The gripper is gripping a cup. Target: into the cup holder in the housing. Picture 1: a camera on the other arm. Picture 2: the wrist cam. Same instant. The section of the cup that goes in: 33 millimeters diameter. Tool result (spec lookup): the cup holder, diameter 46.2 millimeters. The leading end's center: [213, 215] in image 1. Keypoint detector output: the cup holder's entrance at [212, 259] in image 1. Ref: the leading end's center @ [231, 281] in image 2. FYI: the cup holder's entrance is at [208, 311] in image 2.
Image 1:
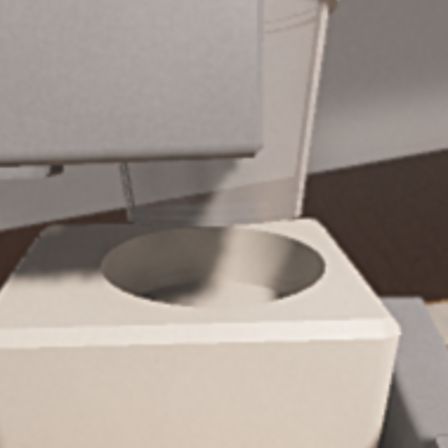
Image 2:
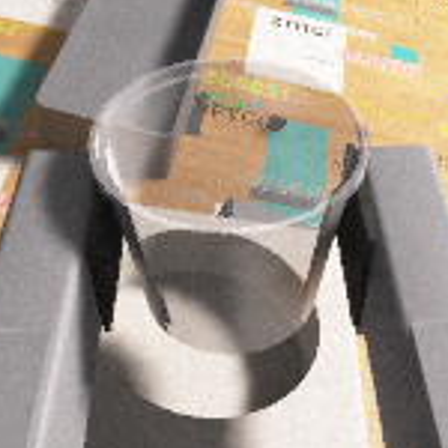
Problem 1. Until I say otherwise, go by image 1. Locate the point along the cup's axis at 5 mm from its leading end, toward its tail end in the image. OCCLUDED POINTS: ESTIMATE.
[213, 189]
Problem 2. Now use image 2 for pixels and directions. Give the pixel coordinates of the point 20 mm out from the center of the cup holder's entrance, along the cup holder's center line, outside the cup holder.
[224, 244]
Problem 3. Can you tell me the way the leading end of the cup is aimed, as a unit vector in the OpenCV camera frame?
[0.00, 0.74, 0.67]
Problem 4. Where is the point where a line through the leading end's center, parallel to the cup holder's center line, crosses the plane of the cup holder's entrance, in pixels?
[222, 313]
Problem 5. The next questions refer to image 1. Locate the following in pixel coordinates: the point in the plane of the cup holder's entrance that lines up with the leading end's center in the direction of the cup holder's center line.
[213, 265]
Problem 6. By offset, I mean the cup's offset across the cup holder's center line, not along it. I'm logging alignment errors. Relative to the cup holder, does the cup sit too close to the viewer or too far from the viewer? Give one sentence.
It sits too close to the viewer.
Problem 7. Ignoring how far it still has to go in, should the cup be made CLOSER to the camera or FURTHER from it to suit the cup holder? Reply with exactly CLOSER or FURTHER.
FURTHER
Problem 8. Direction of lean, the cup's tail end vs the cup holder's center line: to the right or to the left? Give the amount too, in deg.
Left, 1°
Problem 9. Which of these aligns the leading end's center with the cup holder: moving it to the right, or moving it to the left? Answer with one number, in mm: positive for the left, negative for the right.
0.2
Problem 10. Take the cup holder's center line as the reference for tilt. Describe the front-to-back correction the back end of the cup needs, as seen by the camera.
Leaning toward the camera
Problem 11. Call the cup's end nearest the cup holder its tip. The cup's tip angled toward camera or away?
toward
